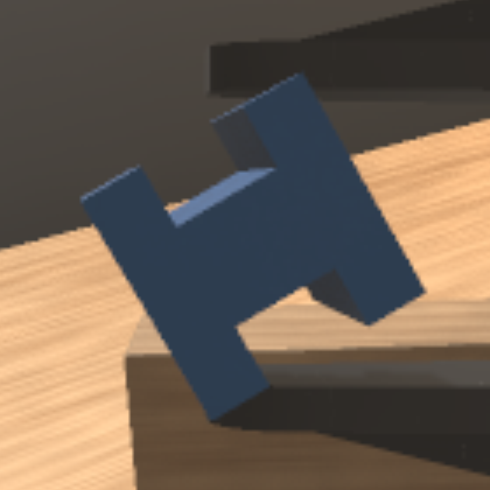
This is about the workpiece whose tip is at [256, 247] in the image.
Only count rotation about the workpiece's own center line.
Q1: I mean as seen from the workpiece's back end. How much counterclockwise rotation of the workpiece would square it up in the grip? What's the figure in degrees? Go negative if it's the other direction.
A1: +30
